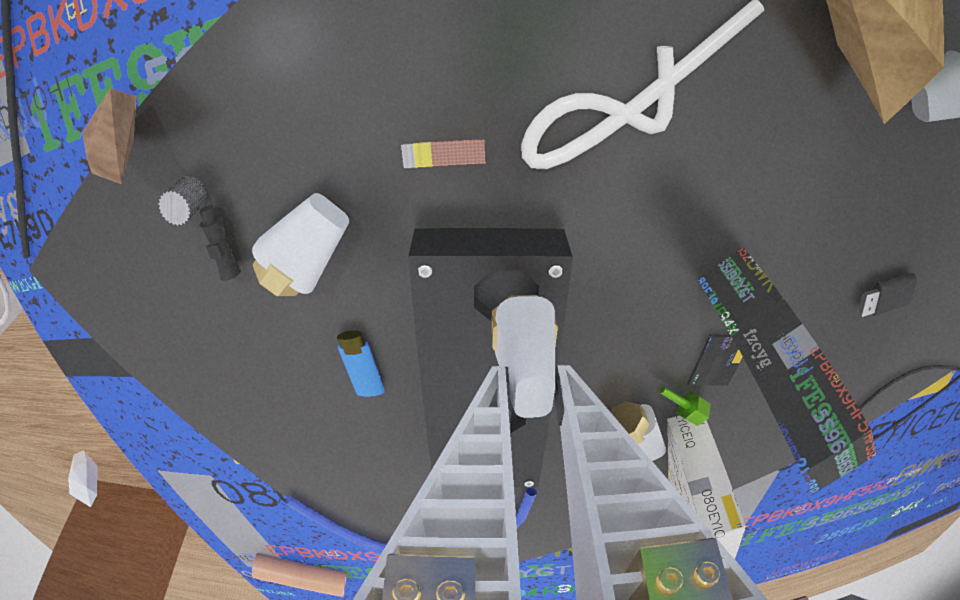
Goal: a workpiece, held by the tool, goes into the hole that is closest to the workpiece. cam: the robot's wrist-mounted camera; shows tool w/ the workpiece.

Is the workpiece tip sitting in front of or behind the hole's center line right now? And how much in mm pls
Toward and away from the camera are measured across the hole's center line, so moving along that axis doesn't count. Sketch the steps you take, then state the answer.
Tip at (521, 318), hole at (506, 297)
Gap along the axis ≈ 9.7 mm
Pushed straight in, it lands at (519, 302)
Its miss has a component of 6.3 px away from the viewer
Scale that way ≈ 2.26 px/mm
Offset = 6.3 / 2.26 = 2.8 mm
Answer: 2.8 mm behind

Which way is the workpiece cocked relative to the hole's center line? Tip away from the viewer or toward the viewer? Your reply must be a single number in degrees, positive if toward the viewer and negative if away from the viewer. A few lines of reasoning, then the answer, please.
If it were straight, the workpiece would be seen about 39° from end-on
It's seen about 37° from end-on
Its rear end leans 39 - 37 = 2° toward the viewer, so its tip points away from the viewer
Answer: -2

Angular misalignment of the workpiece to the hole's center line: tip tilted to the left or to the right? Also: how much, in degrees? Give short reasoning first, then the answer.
Tip at (521, 318)
30 mm back along its center line: (531, 379)
If it were straight, that would be at (528, 381)
The difference has a component of 3.1 px to the right
At about 3.38 px/mm, that's 3.1 / 3.38 = 0.9 mm
Its rear end leans asin(0.9 / 30) = 2° that way, so its tip points to the left
Answer: 2 degrees left

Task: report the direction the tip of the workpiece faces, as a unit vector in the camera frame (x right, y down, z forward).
[-0.03, -0.57, 0.82]

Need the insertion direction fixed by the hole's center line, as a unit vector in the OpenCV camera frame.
[0.00, -0.59, 0.80]
